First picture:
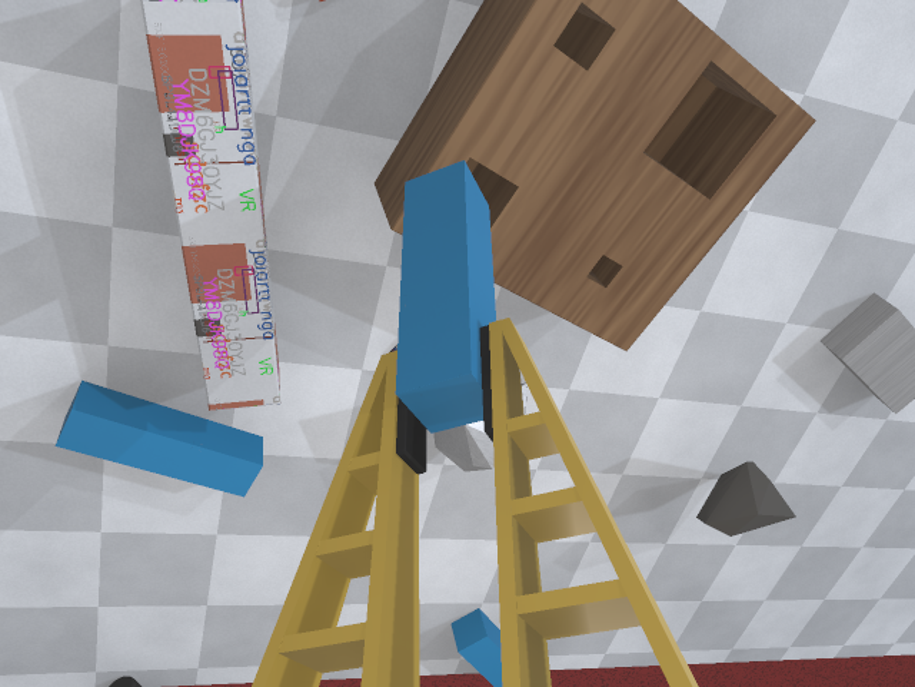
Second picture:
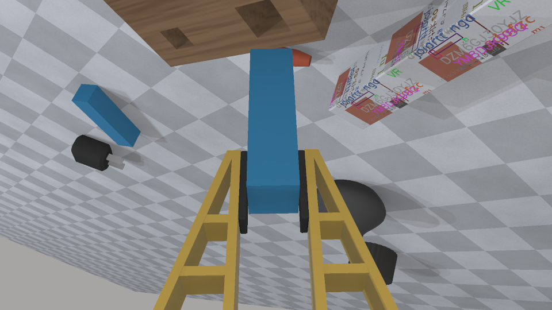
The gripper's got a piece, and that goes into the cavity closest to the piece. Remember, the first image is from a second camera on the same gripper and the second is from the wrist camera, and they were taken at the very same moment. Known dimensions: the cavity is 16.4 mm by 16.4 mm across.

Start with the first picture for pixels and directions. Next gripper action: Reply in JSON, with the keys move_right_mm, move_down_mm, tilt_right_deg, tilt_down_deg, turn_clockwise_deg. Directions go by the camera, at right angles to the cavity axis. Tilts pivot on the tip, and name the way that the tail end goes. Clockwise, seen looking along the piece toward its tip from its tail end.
{"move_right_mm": 10.7, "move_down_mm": 6.6, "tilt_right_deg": 11, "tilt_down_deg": -18, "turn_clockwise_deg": -30}
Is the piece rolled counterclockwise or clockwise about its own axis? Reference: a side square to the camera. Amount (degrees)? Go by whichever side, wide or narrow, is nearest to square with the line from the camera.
counterclockwise, 24°
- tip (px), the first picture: [447, 194]
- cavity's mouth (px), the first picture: [477, 198]
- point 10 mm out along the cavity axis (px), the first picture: [487, 212]
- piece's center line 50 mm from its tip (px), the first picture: [449, 354]
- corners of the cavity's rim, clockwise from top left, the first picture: [469, 157], [519, 186], [484, 236], [435, 209]
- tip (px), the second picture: [271, 64]
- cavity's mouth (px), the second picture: [263, 19]
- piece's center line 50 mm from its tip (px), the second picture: [272, 167]
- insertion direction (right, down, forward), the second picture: [0.30, -0.85, 0.43]
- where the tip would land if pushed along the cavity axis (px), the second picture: [280, 41]
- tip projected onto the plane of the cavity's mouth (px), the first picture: [438, 177]
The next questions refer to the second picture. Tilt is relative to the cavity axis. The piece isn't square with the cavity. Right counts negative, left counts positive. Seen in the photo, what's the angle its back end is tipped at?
-14°
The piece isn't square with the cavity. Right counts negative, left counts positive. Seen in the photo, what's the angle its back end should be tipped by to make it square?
14°
